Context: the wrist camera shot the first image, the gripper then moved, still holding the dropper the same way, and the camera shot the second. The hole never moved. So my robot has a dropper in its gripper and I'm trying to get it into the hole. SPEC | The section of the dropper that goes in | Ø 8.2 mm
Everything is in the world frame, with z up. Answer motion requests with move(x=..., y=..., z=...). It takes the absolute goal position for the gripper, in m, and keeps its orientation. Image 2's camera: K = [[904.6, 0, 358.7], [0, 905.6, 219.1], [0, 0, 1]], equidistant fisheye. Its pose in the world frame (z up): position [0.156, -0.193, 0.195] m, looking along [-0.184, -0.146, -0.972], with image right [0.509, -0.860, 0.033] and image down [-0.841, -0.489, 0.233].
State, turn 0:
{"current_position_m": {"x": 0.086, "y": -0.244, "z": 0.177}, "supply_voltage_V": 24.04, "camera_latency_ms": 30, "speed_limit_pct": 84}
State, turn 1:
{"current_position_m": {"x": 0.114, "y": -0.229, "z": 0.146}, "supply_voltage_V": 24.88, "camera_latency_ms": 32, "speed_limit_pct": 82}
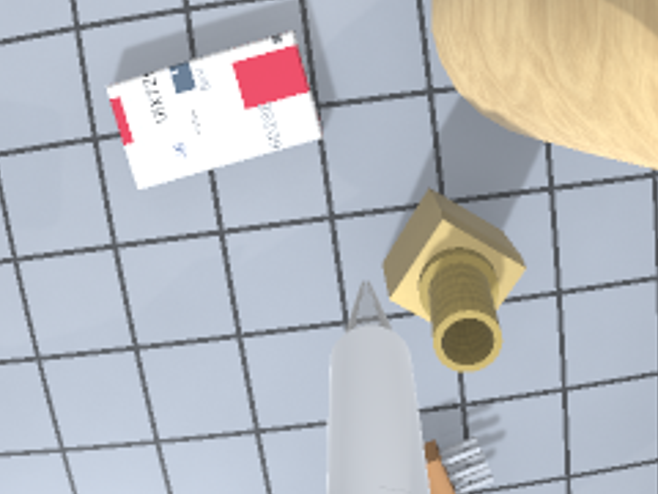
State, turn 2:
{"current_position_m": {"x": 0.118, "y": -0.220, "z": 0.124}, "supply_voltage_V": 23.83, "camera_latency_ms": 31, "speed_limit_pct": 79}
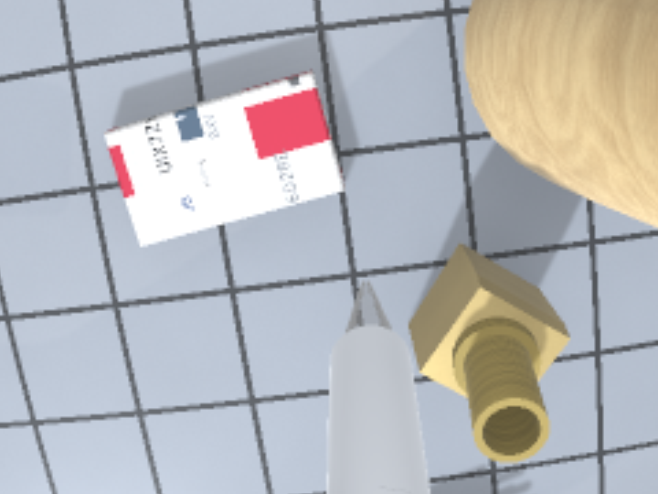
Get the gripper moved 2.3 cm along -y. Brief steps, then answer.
Now at {"x": 0.118, "y": -0.220, "z": 0.124}
Move by {"x": 0.000, "y": -0.023, "z": 0.000}
x: 0.118 + 0.000 = 0.118
y: -0.220 - 0.023 = -0.243
z: 0.124 + 0.000 = 0.124
Answer: move(x=0.118, y=-0.243, z=0.124)
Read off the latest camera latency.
31 ms
